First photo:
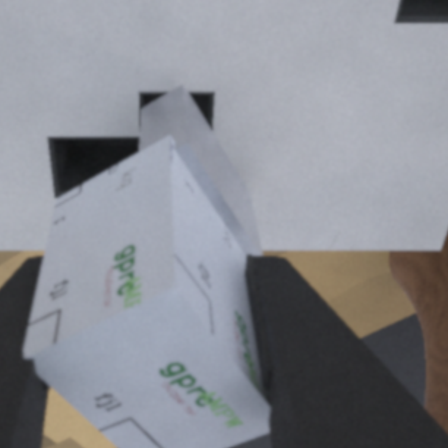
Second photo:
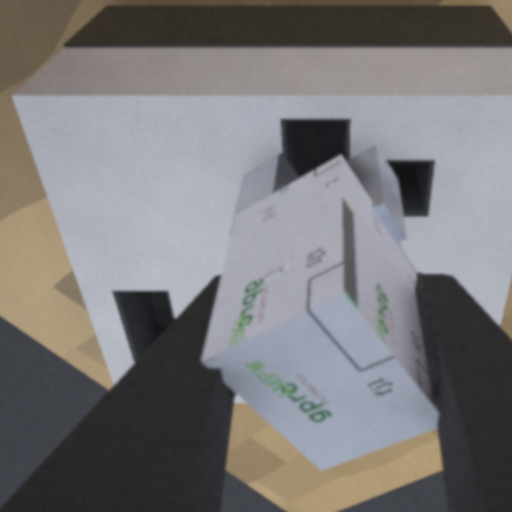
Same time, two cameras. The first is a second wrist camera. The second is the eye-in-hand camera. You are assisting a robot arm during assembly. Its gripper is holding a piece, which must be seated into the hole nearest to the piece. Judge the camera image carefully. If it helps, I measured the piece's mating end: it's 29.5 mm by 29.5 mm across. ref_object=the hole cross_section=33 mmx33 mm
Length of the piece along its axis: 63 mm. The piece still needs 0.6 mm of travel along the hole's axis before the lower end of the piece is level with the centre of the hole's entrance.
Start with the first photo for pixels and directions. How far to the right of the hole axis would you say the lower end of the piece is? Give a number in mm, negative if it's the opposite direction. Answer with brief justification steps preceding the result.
Tip at (158, 170), hole at (130, 168)
Gap along the axis ≈ 0.6 mm
Pushed straight in, it lands at (158, 169)
Its miss has a component of 28.3 px to the right
Scale that way ≈ 4.55 px/mm
Offset = 28.3 / 4.55 = 6.2 mm
Answer: 6.2
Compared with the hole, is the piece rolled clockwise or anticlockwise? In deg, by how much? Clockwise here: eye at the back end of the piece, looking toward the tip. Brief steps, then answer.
Across its tip, its midline runs from (106, 199) to (215, 140)
Matched to the hole, that would run from (95, 170) to (222, 170)
So it's rolled about 32° anticlockwise
Answer: Anticlockwise, 32°
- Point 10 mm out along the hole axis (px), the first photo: (129, 192)
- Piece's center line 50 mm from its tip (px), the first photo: (159, 330)
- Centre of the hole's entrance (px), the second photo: (358, 189)
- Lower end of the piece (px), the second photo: (332, 189)
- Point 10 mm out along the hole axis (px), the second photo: (359, 211)
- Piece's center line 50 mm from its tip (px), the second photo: (331, 335)
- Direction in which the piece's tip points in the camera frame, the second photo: [0.00, -0.64, 0.77]
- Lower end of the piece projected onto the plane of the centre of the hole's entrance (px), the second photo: (332, 188)
